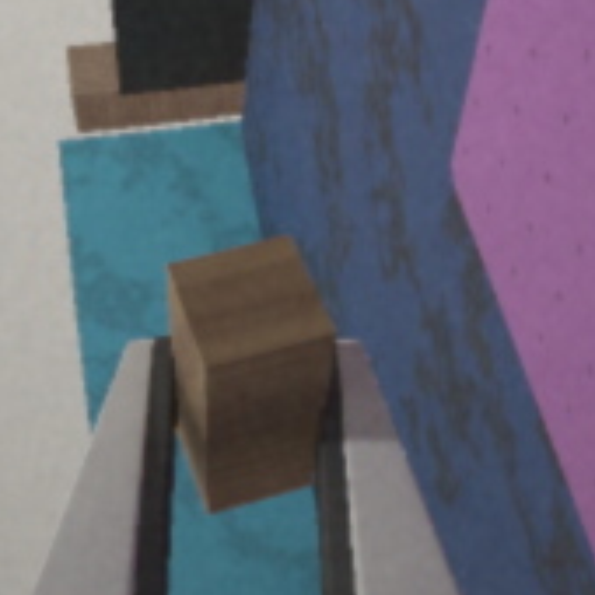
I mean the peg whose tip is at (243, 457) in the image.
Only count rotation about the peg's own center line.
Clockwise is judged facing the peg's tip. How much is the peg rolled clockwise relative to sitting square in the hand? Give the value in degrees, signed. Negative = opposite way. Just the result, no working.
19
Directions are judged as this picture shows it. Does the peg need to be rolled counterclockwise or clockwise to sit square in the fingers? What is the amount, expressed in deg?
19° clockwise
